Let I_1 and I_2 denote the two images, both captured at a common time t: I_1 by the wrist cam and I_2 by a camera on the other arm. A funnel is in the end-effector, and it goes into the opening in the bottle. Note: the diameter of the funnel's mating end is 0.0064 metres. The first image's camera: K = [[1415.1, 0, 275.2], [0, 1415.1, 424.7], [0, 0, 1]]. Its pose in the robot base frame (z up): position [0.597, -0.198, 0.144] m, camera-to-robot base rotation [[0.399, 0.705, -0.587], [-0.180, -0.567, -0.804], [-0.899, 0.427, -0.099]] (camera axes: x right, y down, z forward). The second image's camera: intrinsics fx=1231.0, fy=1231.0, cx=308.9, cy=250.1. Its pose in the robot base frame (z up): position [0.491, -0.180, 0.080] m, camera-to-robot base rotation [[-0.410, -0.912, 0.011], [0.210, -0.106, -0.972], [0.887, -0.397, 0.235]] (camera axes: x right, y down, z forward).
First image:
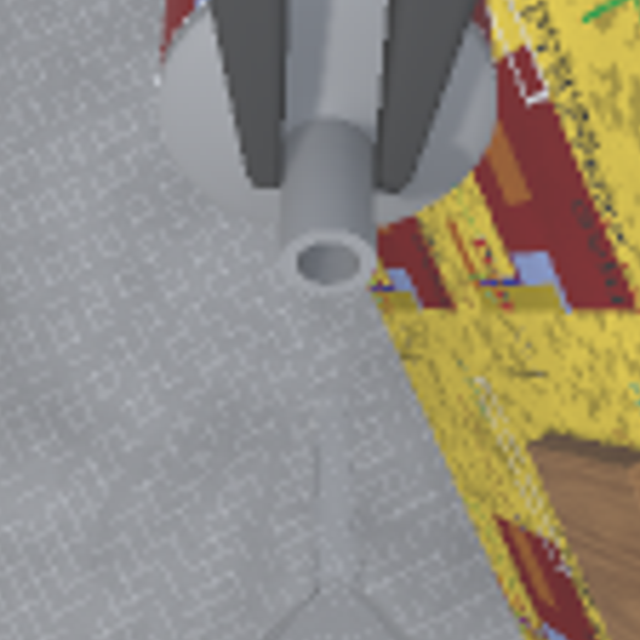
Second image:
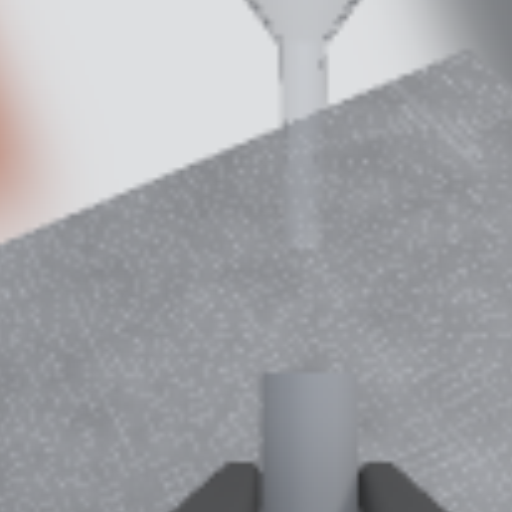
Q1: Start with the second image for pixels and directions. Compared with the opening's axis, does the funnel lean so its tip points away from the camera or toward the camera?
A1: away
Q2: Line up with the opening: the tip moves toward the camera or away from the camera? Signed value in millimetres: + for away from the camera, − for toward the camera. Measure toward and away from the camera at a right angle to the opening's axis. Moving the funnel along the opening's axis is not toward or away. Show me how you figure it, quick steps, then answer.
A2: The second image: tip at (301, 248), opening at (309, 374)
The first image: tip at (333, 408), opening at (328, 263)
Let g be the gap along the axis, d the offset away from the second image's camera, and s the offset to the right in the second image
s ≈ -1.0 mm
In the second image it looks 16.9 mm out along the axis: 1.0 g - 0.01 d = 16.9
In the first image it looks 18.2 mm out along the axis: 0.75 g + 0.66 d - 0.04 s = 18.2
Solving: g = 17.0 mm, d = 8.2 mm
Answer: -8.2
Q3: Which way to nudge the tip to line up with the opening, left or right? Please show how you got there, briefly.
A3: Tip at (301, 248), opening at (309, 374)
Gap along the axis ≈ 17.0 mm
Pushed straight in, it lands at (301, 374)
Its miss has a component of 7.8 px left
Scale that way ≈ 7.64 px/mm
Offset = 7.8 / 7.64 = 1.0 mm
Answer: right
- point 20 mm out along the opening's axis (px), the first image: (329, 388)
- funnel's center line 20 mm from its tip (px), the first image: (335, 538)
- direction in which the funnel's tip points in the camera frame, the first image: [0.02, -0.77, 0.64]
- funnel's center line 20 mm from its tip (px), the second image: (302, 102)
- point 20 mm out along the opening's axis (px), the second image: (309, 218)
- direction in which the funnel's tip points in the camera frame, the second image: [0.00, 1.00, -0.03]
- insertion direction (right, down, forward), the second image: [0.00, 0.99, -0.11]
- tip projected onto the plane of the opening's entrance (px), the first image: (332, 304)
